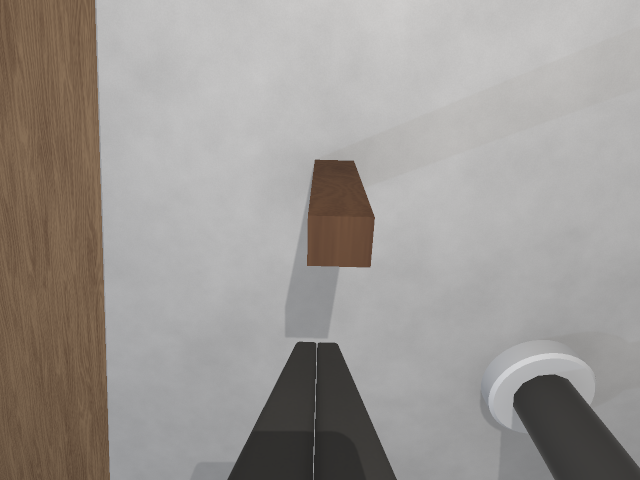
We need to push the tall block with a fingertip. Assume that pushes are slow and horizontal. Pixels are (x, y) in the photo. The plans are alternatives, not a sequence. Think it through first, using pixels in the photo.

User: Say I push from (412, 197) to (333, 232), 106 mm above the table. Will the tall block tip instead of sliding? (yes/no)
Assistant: Center of mass: (336, 200)
The push is 106 mm up, and the edge of the base is 16 mm past the center of mass.
Tipping takes table friction over about 0.2, and most tables have more.
Answer: yes

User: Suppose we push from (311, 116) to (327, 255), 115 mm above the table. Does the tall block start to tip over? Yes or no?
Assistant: Center of mass: (336, 200)
The push is 115 mm up, and the edge of the base is 13 mm past the center of mass.
Tipping takes table friction over about 0.1, and most tables have more.
Answer: Yes
